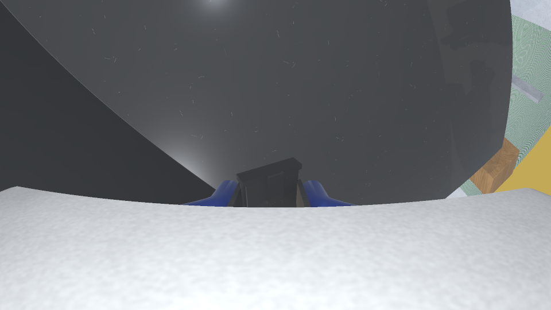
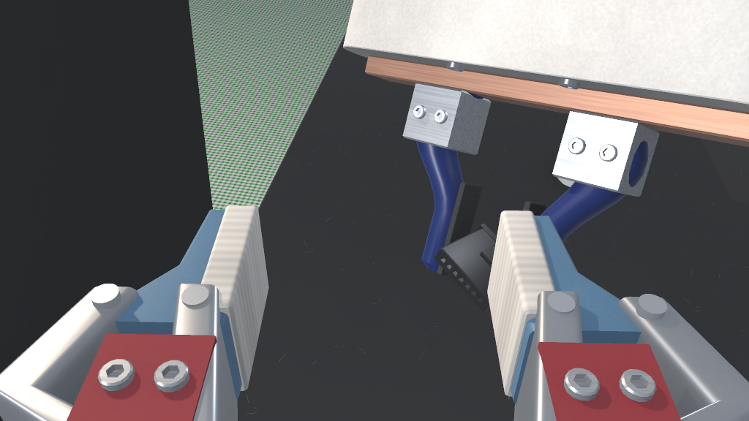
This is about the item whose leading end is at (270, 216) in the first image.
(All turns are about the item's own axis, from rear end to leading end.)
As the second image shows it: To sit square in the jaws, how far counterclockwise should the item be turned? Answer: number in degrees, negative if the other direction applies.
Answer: +30

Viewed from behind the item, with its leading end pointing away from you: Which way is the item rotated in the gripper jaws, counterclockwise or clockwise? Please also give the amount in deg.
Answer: Counterclockwise, 30°

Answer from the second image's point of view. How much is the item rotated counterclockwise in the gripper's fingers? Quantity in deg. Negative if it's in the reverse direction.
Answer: -30
